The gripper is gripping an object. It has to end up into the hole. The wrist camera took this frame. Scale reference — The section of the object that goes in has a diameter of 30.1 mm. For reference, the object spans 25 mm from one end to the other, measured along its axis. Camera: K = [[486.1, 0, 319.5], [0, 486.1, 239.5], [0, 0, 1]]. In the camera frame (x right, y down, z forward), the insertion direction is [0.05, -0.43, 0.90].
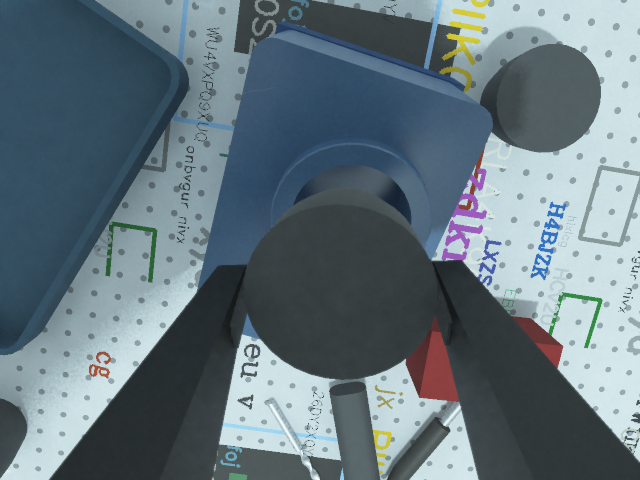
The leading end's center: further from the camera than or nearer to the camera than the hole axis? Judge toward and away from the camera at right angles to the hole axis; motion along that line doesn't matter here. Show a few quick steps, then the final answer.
Leading end at (345,244), hole at (350,222)
Gap along the axis ≈ 20.0 mm
Pushed straight in, it lands at (345,209)
Its miss has a component of 13.5 px nearer to the camera
Scale that way ≈ 3.68 px/mm
Offset = 13.5 / 3.68 = 3.7 mm
Final answer: Nearer
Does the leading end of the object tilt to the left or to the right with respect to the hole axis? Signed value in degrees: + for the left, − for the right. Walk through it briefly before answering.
Leading end at (345,244)
20 mm back along its center line: (340,285)
If it were straight, that would be at (344,295)
The difference has a component of 4.2 px to the left
At about 5.74 px/mm, that's 4.2 / 5.74 = 0.7 mm
Its tail end leans asin(0.7 / 20) = 2° that way, so its leading end points to the right
Final answer: -2
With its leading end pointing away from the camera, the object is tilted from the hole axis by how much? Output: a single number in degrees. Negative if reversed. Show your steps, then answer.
Leading end at (345,244)
20 mm back along its center line: (340,285)
If it were straight, that would be at (344,295)
The difference has a component of 9.7 px nearer to the camera
At about 4.92 px/mm, that's 9.7 / 4.92 = 2.0 mm
Its tail end leans asin(2.0 / 20) = 6° that way, so its leading end points further from the camera
Final answer: +6
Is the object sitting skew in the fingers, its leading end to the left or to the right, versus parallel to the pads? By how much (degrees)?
Right, 3°
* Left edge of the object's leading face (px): (287,244)
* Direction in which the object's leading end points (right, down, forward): [0.09, -0.34, 0.94]
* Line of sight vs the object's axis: 21°
